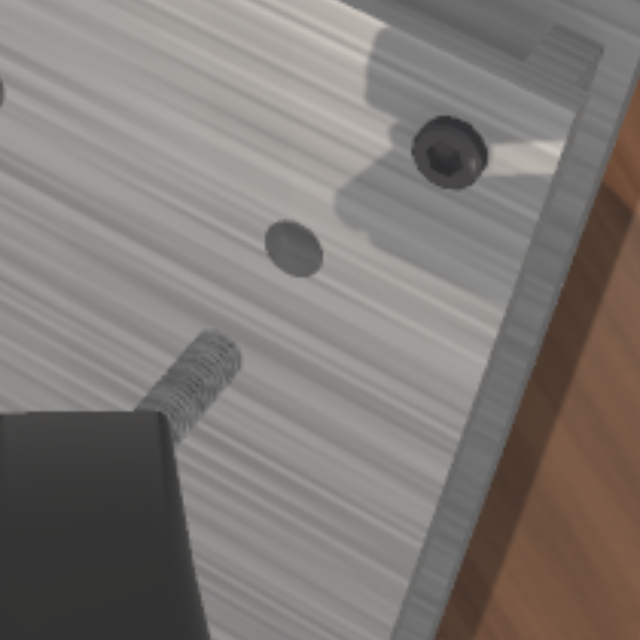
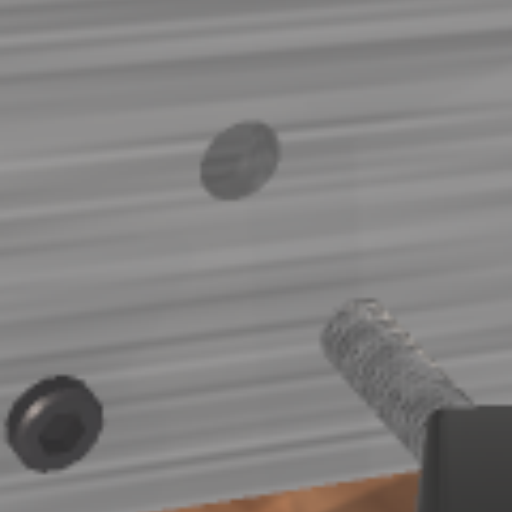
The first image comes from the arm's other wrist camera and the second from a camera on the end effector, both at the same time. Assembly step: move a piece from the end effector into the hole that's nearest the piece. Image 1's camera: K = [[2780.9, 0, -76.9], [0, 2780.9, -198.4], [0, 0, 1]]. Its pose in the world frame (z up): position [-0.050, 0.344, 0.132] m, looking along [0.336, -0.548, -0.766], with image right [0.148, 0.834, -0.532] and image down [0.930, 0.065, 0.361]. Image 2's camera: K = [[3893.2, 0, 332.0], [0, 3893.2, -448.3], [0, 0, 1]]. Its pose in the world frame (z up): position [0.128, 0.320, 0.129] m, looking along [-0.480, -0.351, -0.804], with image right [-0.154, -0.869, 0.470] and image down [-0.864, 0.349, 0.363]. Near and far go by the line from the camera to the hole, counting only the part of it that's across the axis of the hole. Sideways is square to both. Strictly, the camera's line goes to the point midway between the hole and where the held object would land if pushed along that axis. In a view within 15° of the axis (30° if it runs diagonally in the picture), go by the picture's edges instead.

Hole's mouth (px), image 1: (293, 248)
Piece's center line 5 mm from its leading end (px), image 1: (176, 403)
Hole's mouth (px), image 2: (240, 161)
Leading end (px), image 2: (352, 330)
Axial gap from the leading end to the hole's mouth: 12 mm
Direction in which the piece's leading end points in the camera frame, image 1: [0.53, -0.38, 0.76]
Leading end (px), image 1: (218, 353)
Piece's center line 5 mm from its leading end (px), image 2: (415, 398)

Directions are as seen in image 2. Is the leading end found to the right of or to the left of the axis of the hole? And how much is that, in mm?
1 mm left

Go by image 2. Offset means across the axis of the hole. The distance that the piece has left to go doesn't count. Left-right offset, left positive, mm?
1 mm
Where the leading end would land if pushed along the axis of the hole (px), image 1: (312, 246)
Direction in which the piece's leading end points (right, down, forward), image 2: [-0.46, -0.35, 0.81]
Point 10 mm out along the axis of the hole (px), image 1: (214, 338)
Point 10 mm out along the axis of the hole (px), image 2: (356, 286)
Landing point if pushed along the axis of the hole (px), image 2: (216, 179)
